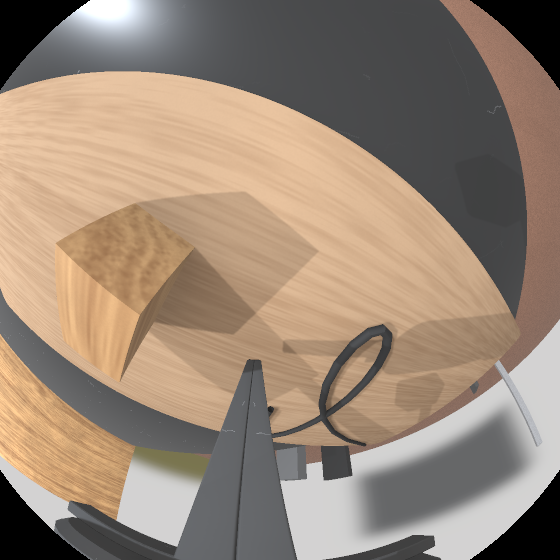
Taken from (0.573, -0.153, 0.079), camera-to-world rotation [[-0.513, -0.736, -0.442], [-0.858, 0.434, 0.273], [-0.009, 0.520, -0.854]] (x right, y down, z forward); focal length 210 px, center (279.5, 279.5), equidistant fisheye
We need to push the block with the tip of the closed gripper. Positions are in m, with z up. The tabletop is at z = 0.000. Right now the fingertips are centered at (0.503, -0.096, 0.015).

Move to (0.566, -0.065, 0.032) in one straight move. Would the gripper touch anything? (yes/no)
yes

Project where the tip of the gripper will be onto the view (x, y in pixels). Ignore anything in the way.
(110, 326)
